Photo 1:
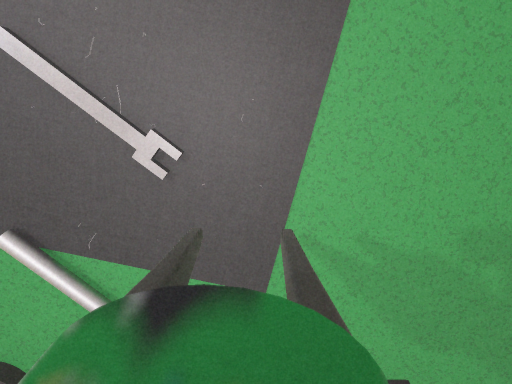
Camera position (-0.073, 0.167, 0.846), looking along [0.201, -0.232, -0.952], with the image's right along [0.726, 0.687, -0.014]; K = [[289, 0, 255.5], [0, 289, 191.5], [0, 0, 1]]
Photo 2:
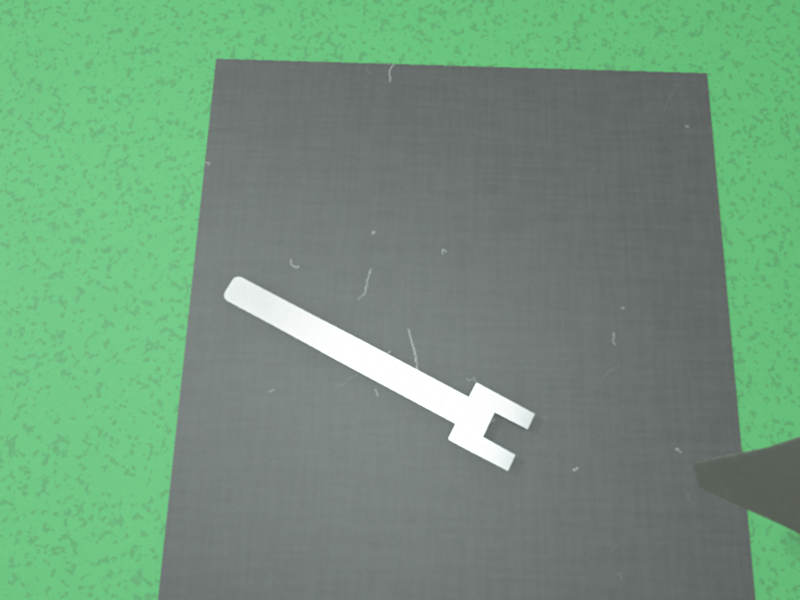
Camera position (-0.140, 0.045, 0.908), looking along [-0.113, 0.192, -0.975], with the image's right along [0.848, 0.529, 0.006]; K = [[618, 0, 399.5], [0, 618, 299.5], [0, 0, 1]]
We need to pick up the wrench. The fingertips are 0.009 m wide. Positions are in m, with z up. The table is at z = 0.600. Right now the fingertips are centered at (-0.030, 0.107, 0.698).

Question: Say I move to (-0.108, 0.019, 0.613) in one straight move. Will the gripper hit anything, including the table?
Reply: No.

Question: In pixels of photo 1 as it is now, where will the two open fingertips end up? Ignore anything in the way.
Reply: (87, 200) and (137, 200)

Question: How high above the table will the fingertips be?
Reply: 0.013 m
